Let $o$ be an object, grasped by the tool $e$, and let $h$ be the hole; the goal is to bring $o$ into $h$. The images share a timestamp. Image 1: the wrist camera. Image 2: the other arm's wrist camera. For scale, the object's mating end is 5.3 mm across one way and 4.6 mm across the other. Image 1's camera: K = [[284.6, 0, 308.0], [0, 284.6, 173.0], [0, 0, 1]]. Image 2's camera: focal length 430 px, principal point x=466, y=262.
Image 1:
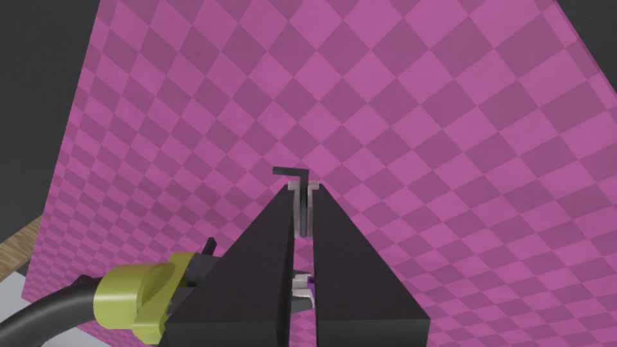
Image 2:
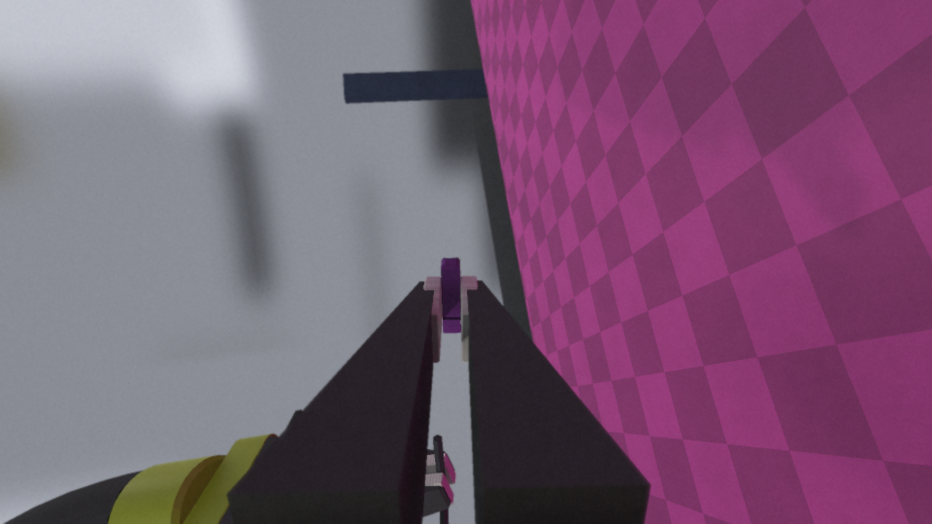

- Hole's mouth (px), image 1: x=312, y=280
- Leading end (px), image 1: x=303, y=235
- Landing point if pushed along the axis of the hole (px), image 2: x=432, y=335
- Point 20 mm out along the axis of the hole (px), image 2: x=452, y=362
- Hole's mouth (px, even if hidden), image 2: x=452, y=327
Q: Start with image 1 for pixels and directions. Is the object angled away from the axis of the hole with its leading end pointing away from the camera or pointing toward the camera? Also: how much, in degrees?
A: Toward, 2 degrees
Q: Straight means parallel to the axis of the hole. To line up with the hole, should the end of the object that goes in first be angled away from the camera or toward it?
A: away
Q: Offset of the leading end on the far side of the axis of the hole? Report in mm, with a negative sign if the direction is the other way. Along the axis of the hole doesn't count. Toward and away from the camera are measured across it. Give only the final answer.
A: -7.9
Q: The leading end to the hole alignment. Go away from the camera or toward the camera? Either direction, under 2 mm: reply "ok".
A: Away
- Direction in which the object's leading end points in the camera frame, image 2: [-0.04, -0.86, -0.51]
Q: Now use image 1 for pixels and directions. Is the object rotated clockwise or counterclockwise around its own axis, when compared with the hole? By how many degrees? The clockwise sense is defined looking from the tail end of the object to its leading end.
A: Unclear from this view: somewhere between 24 degrees clockwise and 7 degrees counterclockwise. A closer look or another angle would help.
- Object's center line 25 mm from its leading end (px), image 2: x=440, y=469
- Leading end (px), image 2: x=437, y=438
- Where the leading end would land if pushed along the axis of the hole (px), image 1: x=305, y=288
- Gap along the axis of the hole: 65.8 mm
